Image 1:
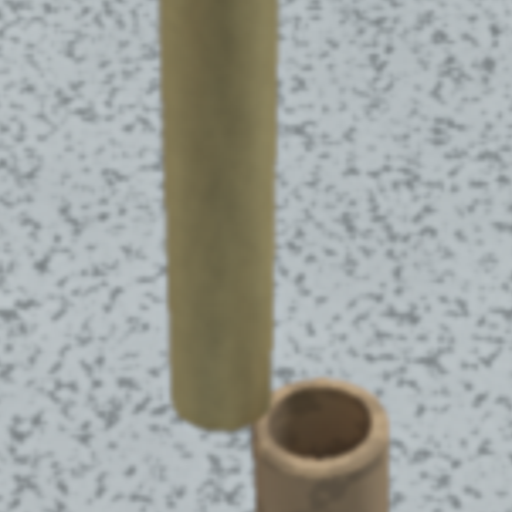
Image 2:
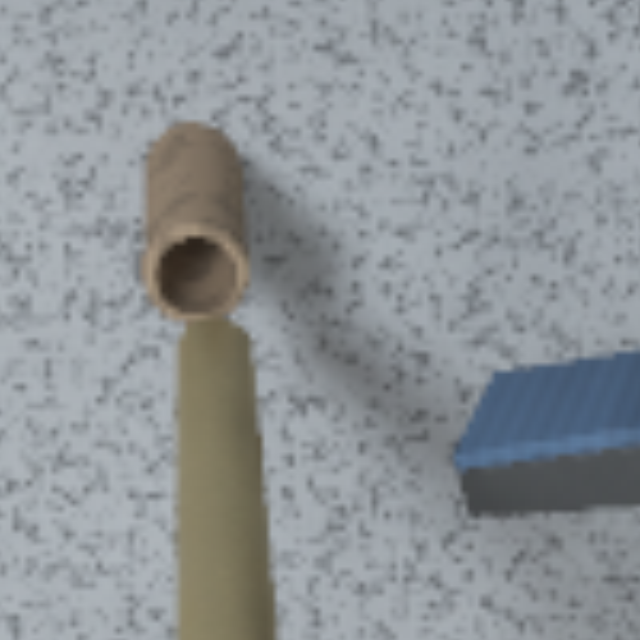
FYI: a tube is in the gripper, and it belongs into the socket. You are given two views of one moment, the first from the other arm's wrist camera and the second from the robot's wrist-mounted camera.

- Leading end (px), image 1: (221, 395)
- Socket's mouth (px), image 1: (319, 422)
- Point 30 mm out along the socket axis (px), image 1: (310, 95)
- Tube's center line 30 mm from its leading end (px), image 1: (219, 65)
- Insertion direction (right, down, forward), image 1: [0.03, 0.67, 0.74]
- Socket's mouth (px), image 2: (196, 276)
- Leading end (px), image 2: (214, 353)
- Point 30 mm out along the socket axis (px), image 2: (199, 398)
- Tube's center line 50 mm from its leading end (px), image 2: (224, 562)
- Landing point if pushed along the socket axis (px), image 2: (213, 344)
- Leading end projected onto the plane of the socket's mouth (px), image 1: (223, 419)

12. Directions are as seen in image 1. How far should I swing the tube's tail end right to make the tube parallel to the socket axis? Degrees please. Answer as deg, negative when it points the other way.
-3

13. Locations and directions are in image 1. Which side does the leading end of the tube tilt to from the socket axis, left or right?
Left

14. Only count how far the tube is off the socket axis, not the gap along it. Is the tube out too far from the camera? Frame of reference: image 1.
Yes

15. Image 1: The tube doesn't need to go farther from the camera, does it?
No, it doesn't.

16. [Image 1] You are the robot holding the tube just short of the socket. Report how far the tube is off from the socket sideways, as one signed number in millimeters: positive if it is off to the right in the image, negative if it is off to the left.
-7.2 mm

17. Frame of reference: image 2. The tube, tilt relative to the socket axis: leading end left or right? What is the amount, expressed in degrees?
0°
